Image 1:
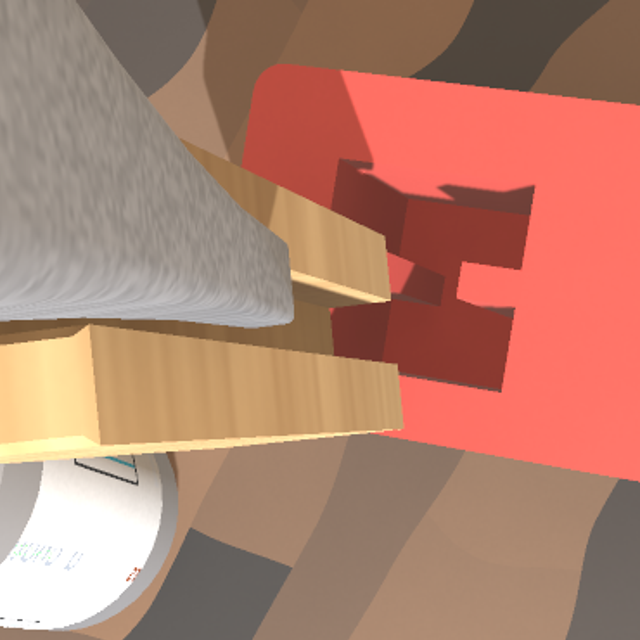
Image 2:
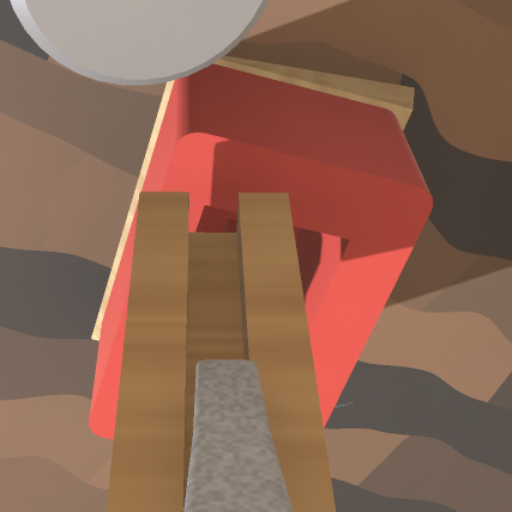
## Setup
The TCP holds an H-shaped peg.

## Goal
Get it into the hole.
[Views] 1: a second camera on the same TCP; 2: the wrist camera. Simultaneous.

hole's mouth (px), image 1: (418, 273)
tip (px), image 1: (305, 343)
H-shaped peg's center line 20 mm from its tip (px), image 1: (239, 333)
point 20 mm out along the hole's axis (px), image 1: (367, 253)
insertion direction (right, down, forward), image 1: [0.19, 0.00, 0.98]
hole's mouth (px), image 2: (254, 281)
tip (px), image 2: (212, 248)
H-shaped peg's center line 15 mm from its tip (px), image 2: (213, 303)
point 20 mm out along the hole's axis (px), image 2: (261, 350)
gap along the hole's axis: 8.8 mm
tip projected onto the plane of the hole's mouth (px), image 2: (211, 221)
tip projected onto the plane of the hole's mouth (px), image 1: (330, 347)
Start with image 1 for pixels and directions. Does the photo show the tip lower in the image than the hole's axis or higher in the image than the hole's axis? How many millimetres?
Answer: lower, 13.0 mm
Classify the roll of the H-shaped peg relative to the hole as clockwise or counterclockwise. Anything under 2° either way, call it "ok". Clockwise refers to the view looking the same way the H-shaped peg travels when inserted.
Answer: counterclockwise
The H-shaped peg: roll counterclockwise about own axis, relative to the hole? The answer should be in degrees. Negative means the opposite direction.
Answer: 15
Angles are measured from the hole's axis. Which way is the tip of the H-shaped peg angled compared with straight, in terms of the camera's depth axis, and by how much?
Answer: Away from the camera, 2°
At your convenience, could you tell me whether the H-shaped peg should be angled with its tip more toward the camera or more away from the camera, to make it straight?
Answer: Toward
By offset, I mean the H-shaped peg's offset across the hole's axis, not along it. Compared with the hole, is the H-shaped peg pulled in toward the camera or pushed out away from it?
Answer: Pushed out
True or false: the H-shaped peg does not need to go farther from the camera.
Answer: True
